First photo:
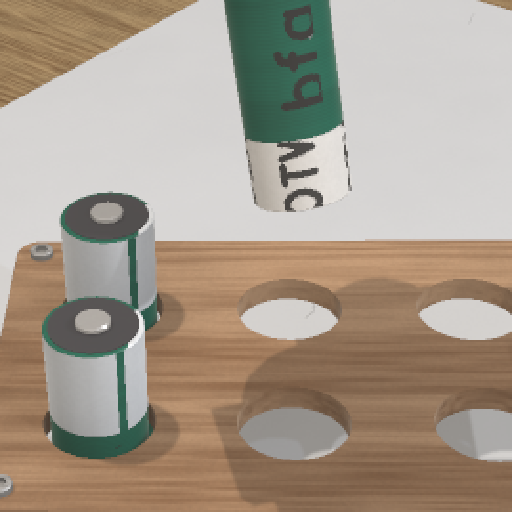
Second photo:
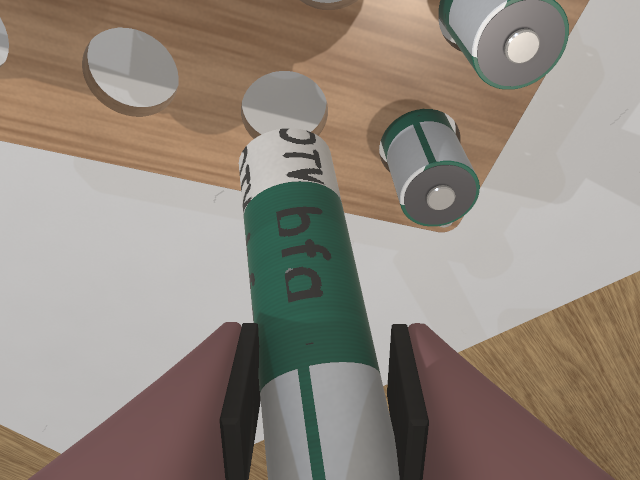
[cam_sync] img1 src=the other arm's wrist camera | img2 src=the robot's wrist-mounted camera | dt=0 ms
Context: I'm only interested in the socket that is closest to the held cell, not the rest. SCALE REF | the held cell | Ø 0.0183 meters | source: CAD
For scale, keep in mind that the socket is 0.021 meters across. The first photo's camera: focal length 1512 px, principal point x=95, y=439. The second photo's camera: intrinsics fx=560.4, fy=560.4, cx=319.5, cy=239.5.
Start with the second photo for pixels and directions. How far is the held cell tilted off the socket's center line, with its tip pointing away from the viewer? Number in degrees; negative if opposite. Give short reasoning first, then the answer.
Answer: Tip at x=285, y=161
50 mm back along its center line: x=324, y=408
If it were straight, that would be at x=294, y=366
The difference has a component of 55.0 px away from the viewer
At about 4.32 px/mm, that's 55.0 / 4.32 = 12.7 mm
Its tail end leans asin(12.7 / 50) = 15° that way, so its tip points toward the viewer
Final answer: -15
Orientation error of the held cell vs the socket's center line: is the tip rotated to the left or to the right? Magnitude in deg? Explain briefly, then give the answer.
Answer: Tip at x=285, y=161
50 mm back along its center line: x=324, y=408
If it were straight, that would be at x=294, y=366
The difference has a component of 29.9 px to the right
At about 7.24 px/mm, that's 29.9 / 7.24 = 4.1 mm
Its tail end leans asin(4.1 / 50) = 5° that way, so its tip points to the left
Final answer: 5 degrees left
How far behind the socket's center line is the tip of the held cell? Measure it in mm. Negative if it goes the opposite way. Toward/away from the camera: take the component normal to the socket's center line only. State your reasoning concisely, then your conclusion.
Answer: The second photo: tip at x=285, y=161, socket at x=284, y=112
The first photo: tip at x=302, y=195, socket at x=289, y=308
Let g be the gap along the axis, d the offset away from the second photo's camera, and s the offset to the right in the second photo
s ≈ -0.4 mm
In the second photo it looks 9.4 mm out along the axis: 0.45 g + 0.89 d = 9.4
In the first photo it looks 21.1 mm out along the axis: 0.81 g + 0.55 d - 0.2 s = 21.1
Solving: g = 28.6 mm, d = -3.9 mm
Final answer: -3.9
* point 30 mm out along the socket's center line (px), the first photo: x=293, y=179
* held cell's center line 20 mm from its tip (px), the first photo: x=288, y=91
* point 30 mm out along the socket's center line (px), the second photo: x=288, y=182
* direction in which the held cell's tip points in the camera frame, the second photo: [-0.15, -0.81, 0.57]
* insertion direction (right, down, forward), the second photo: [-0.07, -0.64, 0.77]
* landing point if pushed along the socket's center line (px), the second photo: x=282, y=97
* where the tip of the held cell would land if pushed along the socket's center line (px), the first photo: x=297, y=319
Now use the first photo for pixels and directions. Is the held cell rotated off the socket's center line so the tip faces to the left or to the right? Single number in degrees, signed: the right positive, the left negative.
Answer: 9
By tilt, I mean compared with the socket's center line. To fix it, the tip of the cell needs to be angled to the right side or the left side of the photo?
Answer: It needs to be angled to the left side.
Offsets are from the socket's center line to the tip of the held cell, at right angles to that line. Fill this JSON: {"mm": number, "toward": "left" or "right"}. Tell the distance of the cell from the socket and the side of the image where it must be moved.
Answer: {"mm": 1.8, "toward": "left"}
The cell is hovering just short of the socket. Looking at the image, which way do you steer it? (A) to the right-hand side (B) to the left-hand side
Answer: B
